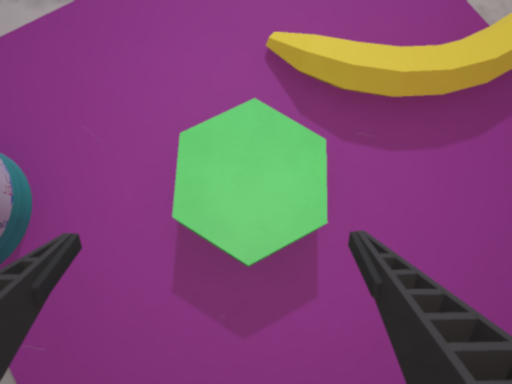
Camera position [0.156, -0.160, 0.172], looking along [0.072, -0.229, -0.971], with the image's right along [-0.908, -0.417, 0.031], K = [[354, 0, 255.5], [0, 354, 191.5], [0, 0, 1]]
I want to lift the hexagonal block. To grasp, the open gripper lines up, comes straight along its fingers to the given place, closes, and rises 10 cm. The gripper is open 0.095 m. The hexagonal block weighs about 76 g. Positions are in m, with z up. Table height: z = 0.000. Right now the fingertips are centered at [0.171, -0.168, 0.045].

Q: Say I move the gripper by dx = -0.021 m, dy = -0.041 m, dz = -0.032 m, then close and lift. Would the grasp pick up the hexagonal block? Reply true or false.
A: false
